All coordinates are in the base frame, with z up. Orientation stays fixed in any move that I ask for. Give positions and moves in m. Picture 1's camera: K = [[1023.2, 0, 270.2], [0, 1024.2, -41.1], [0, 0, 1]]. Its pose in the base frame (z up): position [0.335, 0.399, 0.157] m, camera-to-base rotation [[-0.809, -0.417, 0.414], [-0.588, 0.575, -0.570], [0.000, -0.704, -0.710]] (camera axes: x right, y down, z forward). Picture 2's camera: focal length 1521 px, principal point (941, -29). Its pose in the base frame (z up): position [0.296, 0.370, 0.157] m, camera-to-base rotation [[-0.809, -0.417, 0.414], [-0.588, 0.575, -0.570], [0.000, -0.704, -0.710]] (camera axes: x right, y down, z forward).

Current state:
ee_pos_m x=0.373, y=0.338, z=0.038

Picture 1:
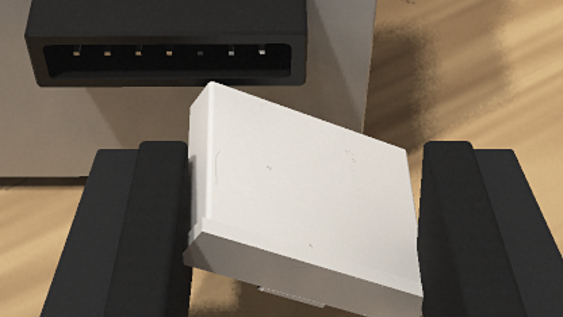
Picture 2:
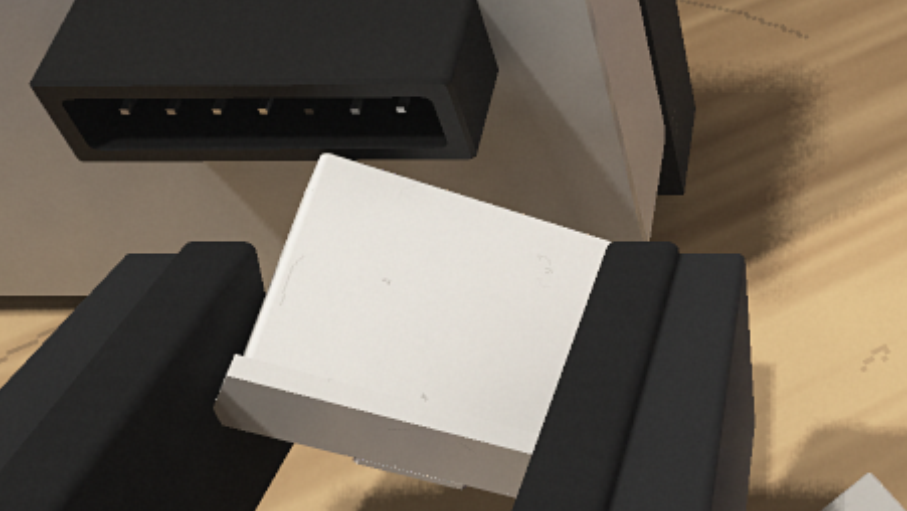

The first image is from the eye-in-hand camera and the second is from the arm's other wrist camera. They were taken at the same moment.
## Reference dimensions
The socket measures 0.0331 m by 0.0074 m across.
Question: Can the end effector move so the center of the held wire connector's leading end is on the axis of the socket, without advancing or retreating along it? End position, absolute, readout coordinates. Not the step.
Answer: x=0.388, y=0.349, z=0.051

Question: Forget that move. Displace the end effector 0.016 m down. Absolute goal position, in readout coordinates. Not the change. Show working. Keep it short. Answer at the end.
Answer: Now at x=0.373, y=0.338, z=0.038
Move by x=0.000, y=0.000, z=-0.016
x: 0.373 + 0.000 = 0.373
y: 0.338 + 0.000 = 0.338
z: 0.038 - 0.016 = 0.022
Final answer: x=0.373, y=0.338, z=0.022
